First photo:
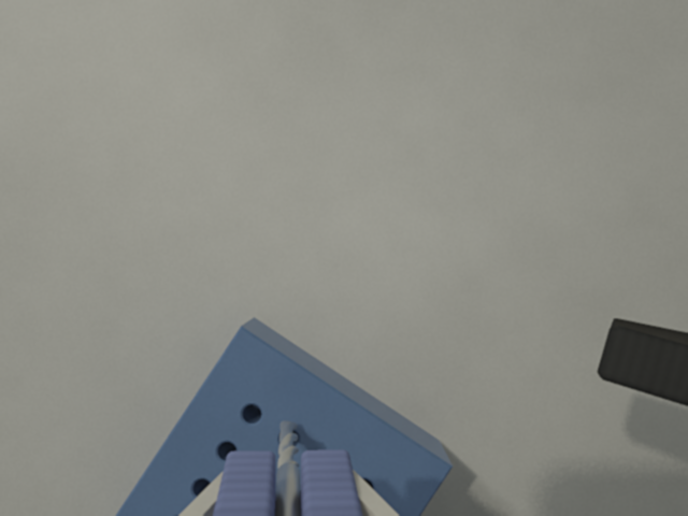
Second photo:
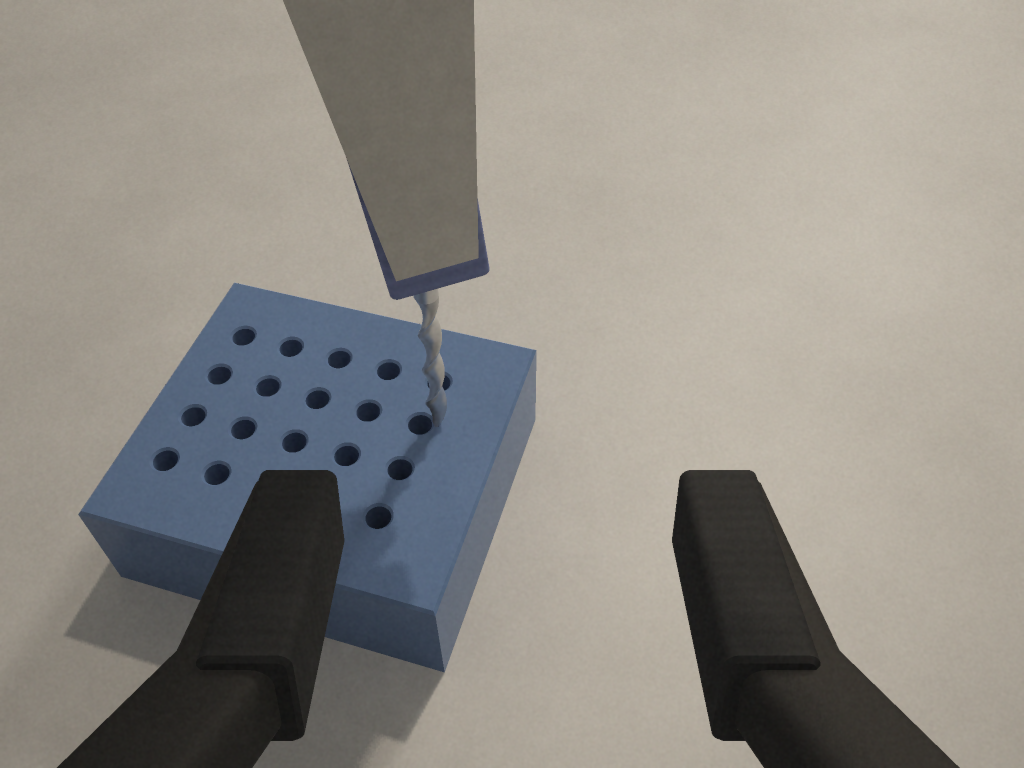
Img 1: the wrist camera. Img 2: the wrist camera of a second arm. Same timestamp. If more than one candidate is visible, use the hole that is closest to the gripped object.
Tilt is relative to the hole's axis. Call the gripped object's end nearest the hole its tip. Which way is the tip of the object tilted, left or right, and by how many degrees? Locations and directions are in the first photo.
Left, 5 degrees

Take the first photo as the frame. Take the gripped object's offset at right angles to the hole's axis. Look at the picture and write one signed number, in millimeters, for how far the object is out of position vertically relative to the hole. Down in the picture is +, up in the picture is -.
-3.4 mm

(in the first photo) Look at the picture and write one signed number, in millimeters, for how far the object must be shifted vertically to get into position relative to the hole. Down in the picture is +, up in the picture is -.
+3.4 mm
